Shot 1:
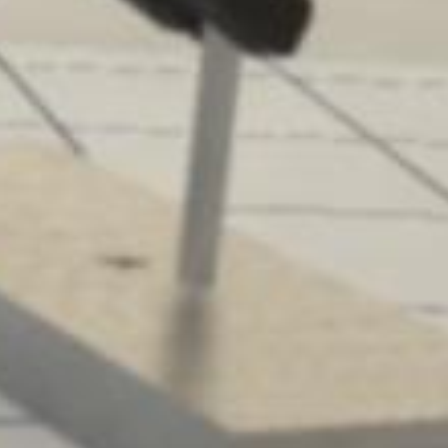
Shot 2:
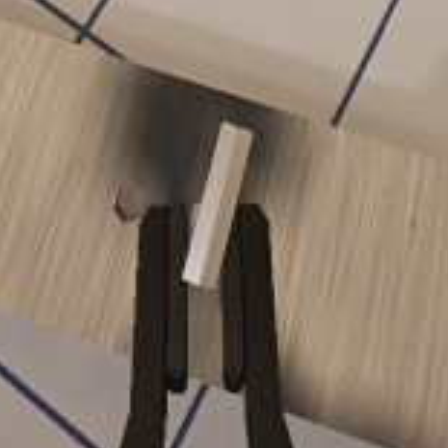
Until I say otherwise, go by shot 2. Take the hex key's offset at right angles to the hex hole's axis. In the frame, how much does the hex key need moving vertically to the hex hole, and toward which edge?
1.5 mm, toward the top edge
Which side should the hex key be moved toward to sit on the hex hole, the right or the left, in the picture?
left
